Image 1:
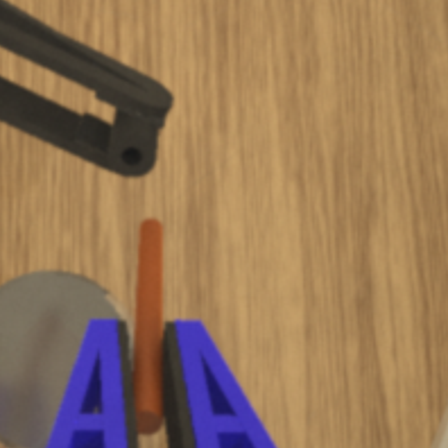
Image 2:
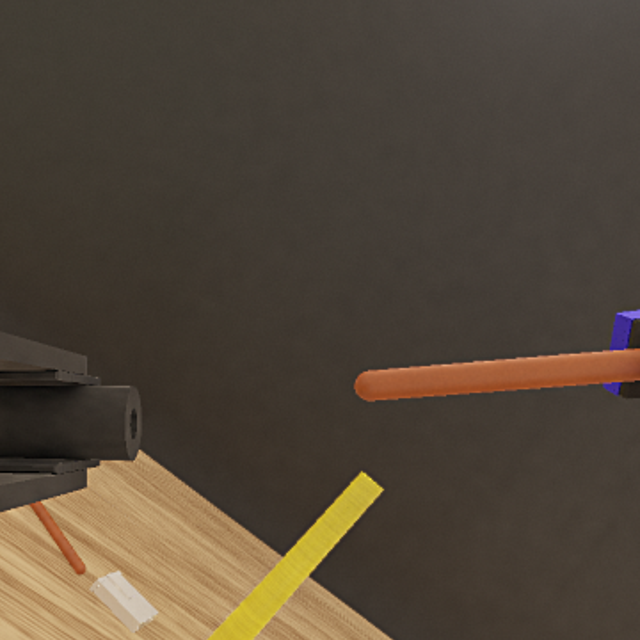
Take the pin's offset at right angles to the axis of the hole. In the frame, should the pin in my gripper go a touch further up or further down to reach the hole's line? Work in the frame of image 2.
down

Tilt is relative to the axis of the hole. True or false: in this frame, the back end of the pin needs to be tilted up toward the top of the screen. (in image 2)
False

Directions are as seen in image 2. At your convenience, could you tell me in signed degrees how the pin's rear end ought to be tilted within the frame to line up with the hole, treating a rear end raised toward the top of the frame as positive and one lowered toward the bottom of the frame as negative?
-5°

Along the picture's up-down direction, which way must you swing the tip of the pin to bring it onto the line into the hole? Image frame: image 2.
Upward

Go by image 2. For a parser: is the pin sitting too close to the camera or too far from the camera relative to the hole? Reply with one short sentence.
It is too far from the camera.

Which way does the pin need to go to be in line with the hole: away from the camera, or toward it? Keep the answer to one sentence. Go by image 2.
It needs to go toward the camera.

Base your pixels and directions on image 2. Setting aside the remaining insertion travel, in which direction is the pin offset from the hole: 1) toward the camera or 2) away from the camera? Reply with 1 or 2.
2
